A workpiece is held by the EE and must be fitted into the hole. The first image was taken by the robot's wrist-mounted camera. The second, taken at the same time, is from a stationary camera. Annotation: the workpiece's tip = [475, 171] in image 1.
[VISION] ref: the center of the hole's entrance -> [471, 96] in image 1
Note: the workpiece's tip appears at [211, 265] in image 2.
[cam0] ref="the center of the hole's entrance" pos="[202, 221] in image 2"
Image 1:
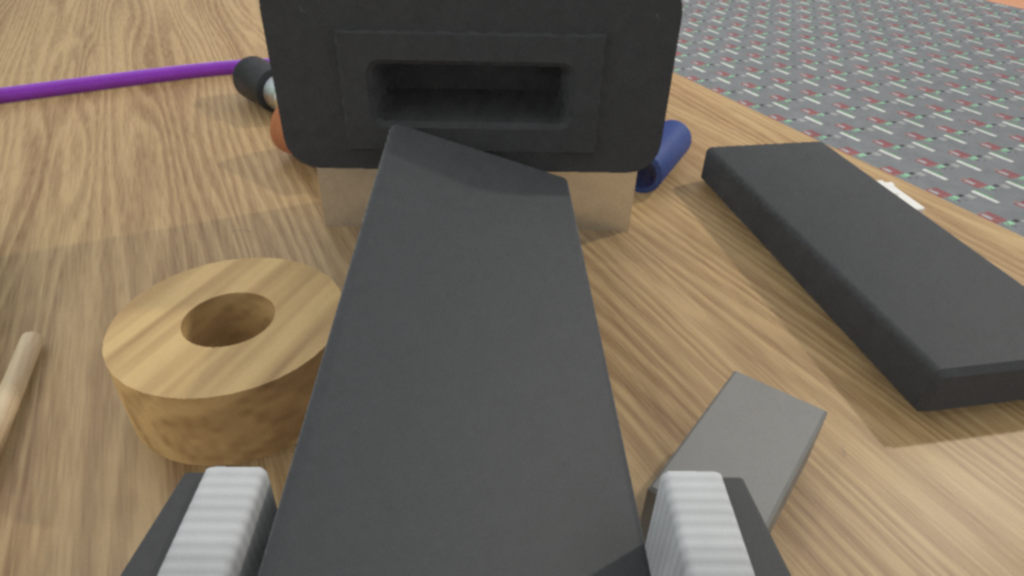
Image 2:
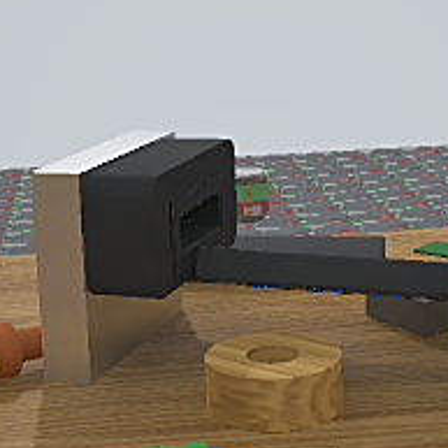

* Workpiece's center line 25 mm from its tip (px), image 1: [474, 223]
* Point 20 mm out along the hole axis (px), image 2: [250, 223]
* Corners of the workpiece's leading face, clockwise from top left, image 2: [195, 249], [228, 256], [226, 280], [193, 275]
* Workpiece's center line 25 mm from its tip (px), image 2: [272, 270]
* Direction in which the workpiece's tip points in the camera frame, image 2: [-0.96, -0.04, 0.28]
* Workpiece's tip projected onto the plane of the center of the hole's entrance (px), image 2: [205, 265]
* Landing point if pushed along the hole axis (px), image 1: [475, 167]
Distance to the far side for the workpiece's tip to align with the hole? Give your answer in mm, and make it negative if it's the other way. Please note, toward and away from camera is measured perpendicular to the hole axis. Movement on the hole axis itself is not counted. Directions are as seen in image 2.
-5.7
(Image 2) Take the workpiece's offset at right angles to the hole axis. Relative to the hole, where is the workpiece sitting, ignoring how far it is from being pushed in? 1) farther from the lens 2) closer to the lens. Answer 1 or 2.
1
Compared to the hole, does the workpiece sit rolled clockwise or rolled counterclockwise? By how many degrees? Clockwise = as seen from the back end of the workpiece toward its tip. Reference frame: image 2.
Clockwise, 19°
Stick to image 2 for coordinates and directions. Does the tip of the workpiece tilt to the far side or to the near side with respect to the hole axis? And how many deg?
Near side, 1°
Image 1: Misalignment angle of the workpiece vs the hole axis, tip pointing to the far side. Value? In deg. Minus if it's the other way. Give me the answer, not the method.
-1
